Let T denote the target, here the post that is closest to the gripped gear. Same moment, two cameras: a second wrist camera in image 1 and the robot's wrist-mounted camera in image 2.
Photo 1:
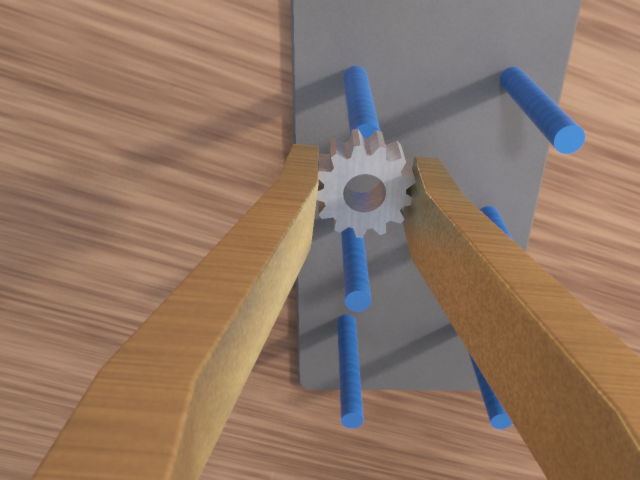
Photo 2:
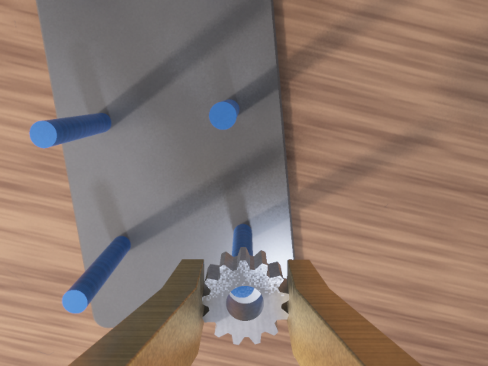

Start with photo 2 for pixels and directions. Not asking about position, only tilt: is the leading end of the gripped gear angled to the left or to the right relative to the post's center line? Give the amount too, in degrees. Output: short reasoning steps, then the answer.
Leading end at (245, 287)
10 mm back along its center line: (245, 304)
If it were straight, that would be at (245, 304)
The difference has a component of 0.0 px to the left
At about 4.19 px/mm, that's 0.0 / 4.19 = 0.0 mm
Its back end leans asin(0.0 / 10) = 0° that way
So: 0°
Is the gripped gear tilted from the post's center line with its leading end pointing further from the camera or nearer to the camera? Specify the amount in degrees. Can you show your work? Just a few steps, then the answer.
If it were straight, the gripped gear would be seen about 24° from end-on
It's seen about 24° from end-on
Its back end leans 24 - 24 = 0°
So: 0°
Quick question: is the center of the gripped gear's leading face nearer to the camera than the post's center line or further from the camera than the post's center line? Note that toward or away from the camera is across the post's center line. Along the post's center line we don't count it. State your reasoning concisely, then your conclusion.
Photo 2: leading end at (245, 287), post at (241, 286)
Photo 1: leading end at (361, 174), post at (366, 138)
Let g be the gap along the axis, d the offset away from photo 2's camera, and s the offset to the right in photo 2
s ≈ 0.9 mm
In photo 2 it looks 0.3 mm out along the axis: 0.41 g + 0.91 d - 0.01 s = 0.3
In photo 1 it looks 7.8 mm out along the axis: 0.38 g - 0.88 d - 0.29 s = 7.8
Solving: g = 10.8 mm, d = -4.5 mm
So: Nearer
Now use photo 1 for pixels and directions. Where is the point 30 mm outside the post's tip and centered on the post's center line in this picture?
(376, 196)
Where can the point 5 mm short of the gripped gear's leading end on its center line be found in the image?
(363, 184)
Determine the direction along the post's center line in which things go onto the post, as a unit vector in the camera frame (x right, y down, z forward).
[0.00, -0.52, 0.85]
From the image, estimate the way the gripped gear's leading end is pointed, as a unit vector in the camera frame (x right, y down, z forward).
[0.00, -0.52, 0.85]
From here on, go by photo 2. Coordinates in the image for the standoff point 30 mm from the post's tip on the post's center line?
(240, 342)
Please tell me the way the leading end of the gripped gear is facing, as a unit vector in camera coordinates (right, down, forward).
[0.00, -0.19, 0.98]
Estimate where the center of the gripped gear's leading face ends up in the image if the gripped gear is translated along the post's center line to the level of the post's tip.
(245, 271)
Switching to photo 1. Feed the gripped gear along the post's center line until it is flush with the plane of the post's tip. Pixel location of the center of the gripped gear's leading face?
(359, 155)
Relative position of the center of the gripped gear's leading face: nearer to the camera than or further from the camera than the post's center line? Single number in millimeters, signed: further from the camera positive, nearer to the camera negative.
4.0
